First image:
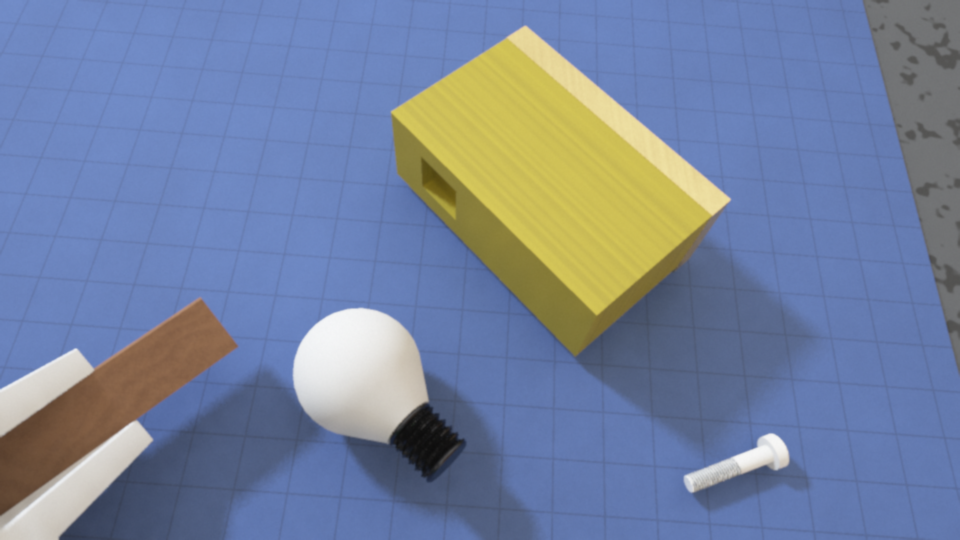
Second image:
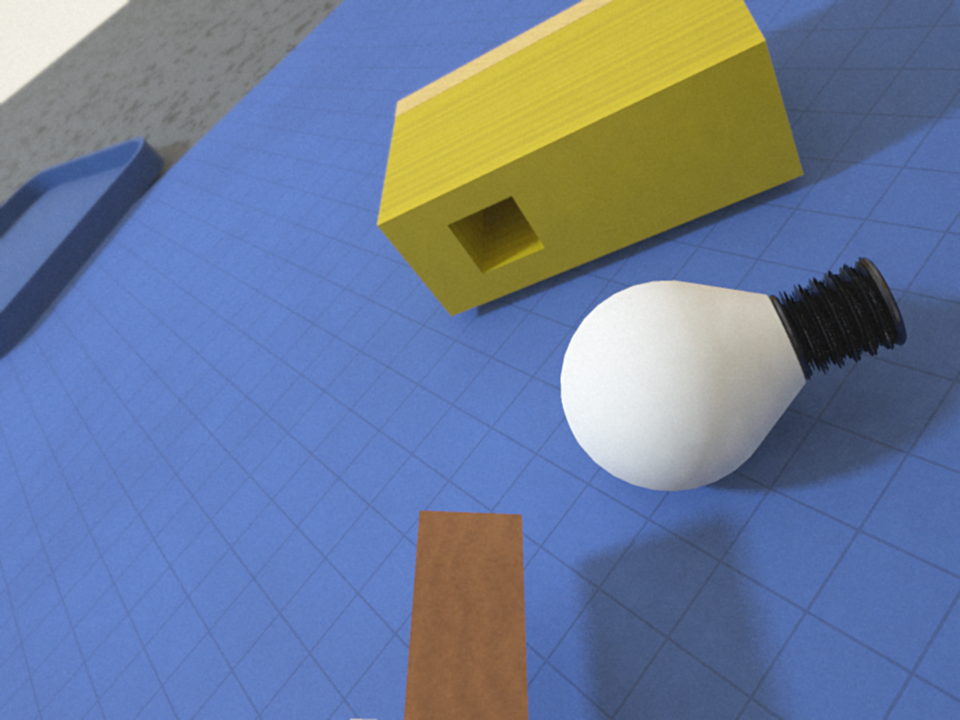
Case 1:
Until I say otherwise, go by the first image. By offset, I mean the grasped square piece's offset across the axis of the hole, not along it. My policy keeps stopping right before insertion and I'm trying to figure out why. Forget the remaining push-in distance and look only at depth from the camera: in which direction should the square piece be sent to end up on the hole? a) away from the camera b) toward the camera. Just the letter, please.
b
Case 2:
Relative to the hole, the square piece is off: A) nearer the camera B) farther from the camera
B
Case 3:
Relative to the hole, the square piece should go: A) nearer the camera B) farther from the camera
A
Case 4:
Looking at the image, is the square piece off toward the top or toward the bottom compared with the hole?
It's off toward the top of the image.
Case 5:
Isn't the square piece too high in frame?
Yes
